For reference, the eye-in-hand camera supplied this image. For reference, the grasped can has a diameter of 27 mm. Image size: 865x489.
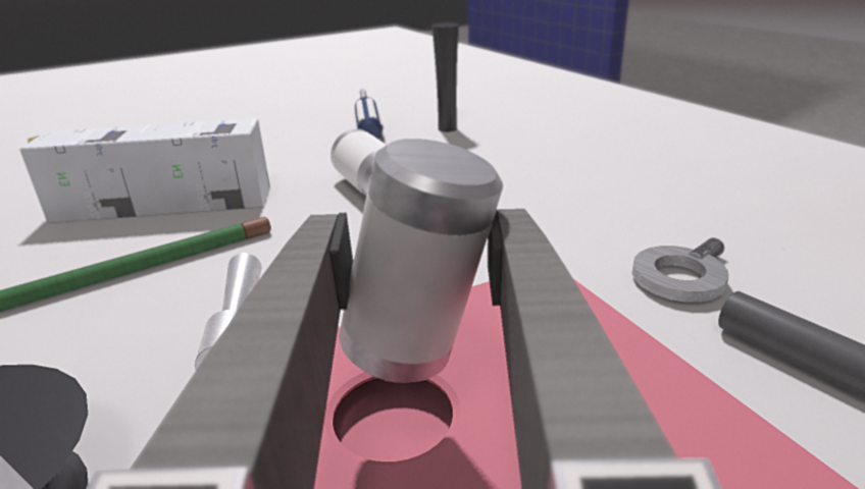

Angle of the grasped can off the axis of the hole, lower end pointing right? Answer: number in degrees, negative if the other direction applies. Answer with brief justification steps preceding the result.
Lower end at (393, 349)
30 mm back along its center line: (420, 242)
If it were straight, that would be at (384, 239)
The difference has a component of 36.3 px right
At about 4.6 px/mm, that's 36.3 / 4.6 = 7.9 mm
Its top leans asin(7.9 / 30) = 15° that way, so its lower end points left
Final answer: -15
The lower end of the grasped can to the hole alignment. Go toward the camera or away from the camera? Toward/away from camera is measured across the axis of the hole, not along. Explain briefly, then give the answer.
Lower end at (393, 349), hole at (392, 410)
Gap along the axis ≈ 22.7 mm
Pushed straight in, it lands at (398, 418)
Its miss has a component of 9.0 px toward the camera
Scale that way ≈ 2.81 px/mm
Offset = 9.0 / 2.81 = 3.2 mm
Final answer: Away
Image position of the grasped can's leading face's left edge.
(345, 343)
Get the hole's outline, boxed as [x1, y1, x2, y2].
[332, 370, 452, 458]
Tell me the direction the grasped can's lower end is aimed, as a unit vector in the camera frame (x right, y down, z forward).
[-0.23, 0.87, 0.45]
